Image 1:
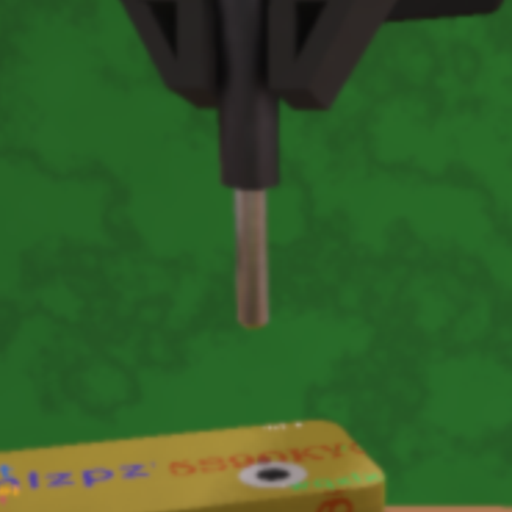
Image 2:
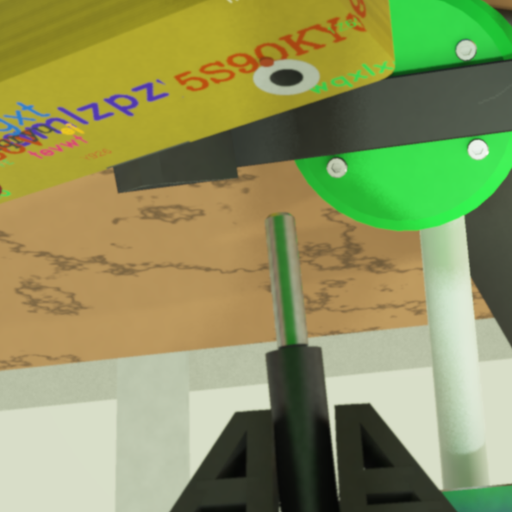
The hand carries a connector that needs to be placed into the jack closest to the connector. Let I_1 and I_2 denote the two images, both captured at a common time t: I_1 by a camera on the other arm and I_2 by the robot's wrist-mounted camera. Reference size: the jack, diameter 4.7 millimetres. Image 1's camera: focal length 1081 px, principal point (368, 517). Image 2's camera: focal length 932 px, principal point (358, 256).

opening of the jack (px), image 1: (272, 474)
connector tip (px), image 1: (253, 324)
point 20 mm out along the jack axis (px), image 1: (267, 330)
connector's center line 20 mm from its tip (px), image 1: (249, 165)
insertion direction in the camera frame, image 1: [0.00, 0.91, 0.41]
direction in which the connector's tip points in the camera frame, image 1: [-0.03, 0.86, 0.51]
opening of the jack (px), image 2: (286, 77)
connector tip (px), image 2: (279, 215)
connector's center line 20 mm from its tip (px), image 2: (295, 366)
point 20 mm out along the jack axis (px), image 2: (293, 210)
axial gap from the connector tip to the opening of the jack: 21 mm
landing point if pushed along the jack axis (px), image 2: (272, 77)
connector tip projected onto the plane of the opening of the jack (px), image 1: (259, 473)
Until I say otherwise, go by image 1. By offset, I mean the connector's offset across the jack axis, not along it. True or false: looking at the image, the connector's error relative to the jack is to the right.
False
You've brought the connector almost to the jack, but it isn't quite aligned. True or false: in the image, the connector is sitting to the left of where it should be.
True
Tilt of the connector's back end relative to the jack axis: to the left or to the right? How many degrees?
1.1° right
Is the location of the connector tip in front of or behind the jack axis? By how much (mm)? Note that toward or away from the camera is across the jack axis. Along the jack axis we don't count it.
1 mm behind
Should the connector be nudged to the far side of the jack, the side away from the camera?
No
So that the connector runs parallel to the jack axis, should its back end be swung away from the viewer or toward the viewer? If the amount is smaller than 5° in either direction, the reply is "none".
away
